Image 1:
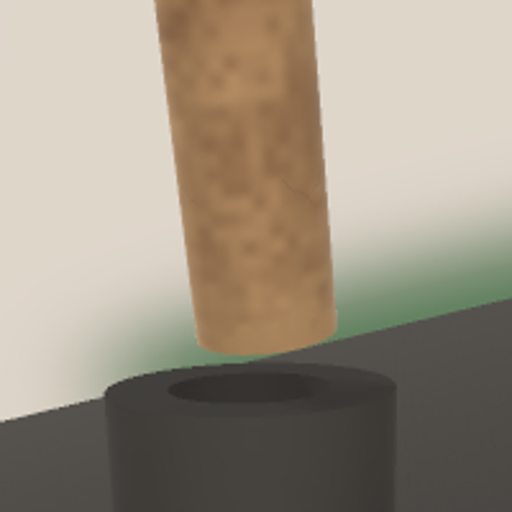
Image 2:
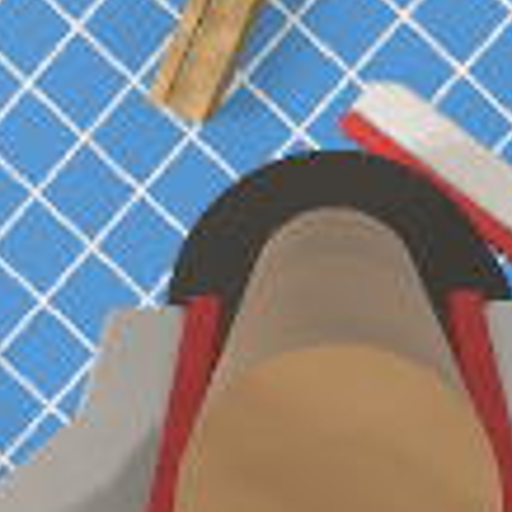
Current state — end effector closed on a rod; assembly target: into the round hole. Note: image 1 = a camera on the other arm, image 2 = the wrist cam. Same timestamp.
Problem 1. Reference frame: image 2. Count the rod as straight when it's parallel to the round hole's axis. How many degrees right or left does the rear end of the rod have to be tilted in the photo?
4° left.
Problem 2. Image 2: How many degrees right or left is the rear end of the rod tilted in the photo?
4° right.
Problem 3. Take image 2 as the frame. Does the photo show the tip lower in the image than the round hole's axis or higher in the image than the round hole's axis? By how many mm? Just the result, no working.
1.5 mm higher
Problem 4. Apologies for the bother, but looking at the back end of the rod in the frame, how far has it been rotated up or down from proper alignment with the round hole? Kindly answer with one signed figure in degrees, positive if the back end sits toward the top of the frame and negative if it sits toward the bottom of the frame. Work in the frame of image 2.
-8°
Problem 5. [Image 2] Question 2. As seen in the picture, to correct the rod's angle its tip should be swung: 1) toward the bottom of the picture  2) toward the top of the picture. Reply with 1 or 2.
1
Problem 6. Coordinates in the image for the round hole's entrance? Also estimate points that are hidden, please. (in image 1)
(250, 387)
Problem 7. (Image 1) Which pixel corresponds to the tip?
(266, 332)
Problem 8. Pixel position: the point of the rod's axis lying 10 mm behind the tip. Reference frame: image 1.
(253, 196)
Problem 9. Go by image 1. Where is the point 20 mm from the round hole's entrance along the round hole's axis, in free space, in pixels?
(241, 104)
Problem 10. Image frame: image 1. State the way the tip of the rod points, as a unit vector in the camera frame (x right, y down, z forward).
[0.09, 0.88, 0.47]
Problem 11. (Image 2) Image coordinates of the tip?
(334, 292)
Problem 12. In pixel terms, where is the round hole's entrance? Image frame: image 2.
(334, 318)
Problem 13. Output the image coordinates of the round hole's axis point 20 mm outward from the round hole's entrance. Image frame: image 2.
(311, 303)
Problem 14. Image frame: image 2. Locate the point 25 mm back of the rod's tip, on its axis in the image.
(335, 333)
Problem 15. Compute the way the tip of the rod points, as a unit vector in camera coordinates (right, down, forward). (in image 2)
[-0.04, -0.16, 0.99]
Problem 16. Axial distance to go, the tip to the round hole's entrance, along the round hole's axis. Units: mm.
3.9 mm
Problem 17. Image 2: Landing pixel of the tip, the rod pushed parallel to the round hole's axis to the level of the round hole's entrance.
(338, 295)
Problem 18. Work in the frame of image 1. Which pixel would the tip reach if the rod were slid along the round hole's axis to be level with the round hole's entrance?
(268, 385)
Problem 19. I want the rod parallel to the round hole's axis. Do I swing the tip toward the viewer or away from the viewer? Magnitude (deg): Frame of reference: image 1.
8° toward
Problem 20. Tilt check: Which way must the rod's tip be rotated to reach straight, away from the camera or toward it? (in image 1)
The tip must be rotated 8° toward the camera.
